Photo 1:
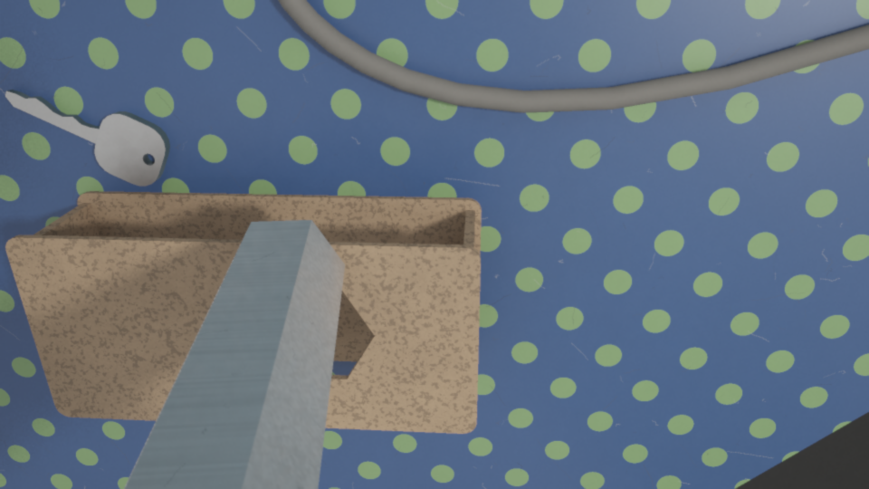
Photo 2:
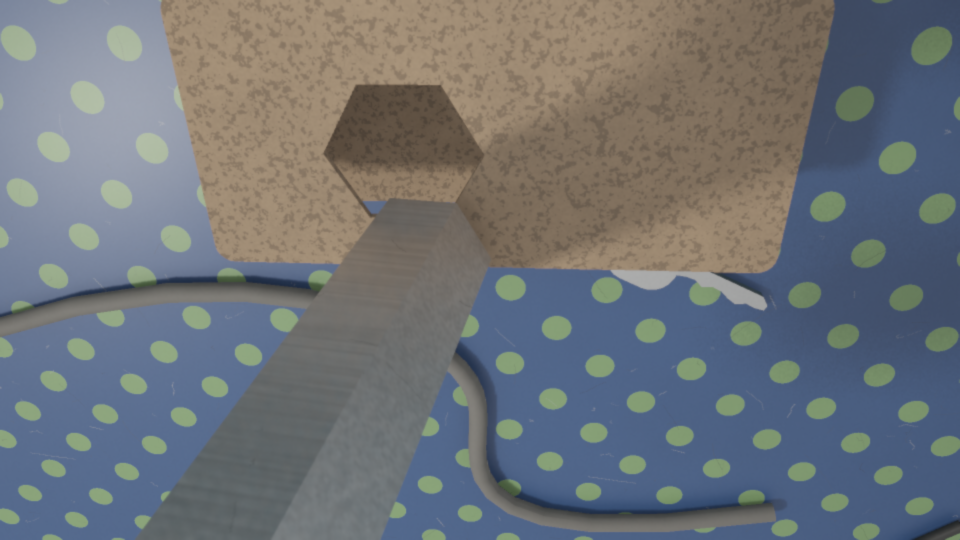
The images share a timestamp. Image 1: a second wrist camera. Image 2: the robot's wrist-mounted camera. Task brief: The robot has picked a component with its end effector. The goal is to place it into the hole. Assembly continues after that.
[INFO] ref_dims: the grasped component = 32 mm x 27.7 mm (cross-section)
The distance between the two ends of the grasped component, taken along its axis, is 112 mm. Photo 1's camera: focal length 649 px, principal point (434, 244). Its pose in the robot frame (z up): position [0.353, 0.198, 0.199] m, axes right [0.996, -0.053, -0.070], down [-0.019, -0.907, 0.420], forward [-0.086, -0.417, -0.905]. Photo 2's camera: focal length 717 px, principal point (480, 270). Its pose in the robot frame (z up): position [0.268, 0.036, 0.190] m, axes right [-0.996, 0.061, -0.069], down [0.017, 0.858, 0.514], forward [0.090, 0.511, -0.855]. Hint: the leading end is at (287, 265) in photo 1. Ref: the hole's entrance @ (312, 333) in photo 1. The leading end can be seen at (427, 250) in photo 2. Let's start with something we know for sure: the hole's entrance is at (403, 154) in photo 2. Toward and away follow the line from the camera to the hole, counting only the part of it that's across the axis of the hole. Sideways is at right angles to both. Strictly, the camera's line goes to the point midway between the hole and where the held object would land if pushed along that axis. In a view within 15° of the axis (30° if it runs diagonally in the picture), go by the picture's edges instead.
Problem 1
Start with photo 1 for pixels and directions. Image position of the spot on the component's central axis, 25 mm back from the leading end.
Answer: (273, 311)
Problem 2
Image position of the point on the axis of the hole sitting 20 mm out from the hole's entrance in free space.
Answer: (294, 374)
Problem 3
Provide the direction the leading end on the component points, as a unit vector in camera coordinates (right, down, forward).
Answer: [-0.07, -0.42, 0.90]
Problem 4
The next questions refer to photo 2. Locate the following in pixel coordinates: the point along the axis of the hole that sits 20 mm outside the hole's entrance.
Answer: (387, 191)
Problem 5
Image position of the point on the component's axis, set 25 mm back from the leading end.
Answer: (395, 307)
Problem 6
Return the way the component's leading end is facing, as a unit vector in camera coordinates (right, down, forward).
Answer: [0.21, -0.50, 0.84]
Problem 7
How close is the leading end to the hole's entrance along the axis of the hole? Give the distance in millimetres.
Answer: 2.2 mm
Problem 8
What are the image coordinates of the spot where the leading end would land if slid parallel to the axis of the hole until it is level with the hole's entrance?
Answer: (428, 246)
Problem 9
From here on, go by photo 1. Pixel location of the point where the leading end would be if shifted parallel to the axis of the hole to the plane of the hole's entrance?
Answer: (289, 261)
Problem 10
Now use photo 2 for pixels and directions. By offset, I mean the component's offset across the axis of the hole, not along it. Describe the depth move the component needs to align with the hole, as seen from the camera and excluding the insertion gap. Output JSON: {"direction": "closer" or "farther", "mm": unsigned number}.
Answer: {"direction": "closer", "mm": 20.8}
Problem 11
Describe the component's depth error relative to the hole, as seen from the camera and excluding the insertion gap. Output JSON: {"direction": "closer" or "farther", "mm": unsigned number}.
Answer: {"direction": "farther", "mm": 20.8}
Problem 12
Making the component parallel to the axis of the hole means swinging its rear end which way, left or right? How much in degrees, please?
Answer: 8° right
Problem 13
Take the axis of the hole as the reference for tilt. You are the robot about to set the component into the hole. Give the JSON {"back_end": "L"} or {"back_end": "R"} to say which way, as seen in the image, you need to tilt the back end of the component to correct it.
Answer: {"back_end": "R"}
